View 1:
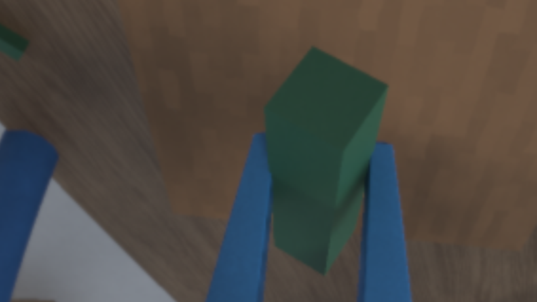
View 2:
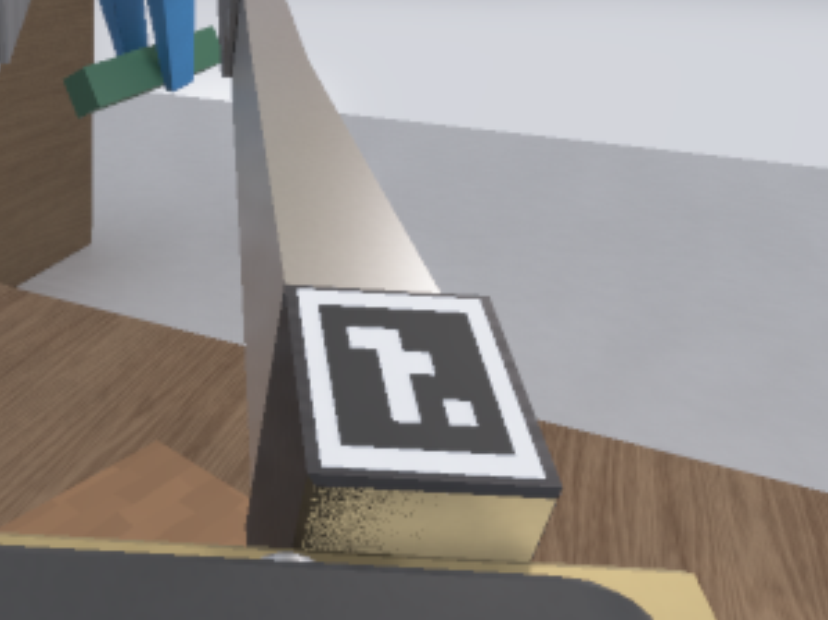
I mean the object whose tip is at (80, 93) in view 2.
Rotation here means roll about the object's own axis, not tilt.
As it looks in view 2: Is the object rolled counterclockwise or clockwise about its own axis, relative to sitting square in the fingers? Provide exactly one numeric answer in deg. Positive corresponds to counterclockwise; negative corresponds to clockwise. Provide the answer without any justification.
27.5
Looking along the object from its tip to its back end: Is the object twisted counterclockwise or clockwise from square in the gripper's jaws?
Counterclockwise
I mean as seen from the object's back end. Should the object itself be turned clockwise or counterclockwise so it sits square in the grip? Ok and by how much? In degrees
27.5 degrees counterclockwise
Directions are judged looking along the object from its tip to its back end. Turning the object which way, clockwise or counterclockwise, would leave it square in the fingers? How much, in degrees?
27.5 degrees clockwise
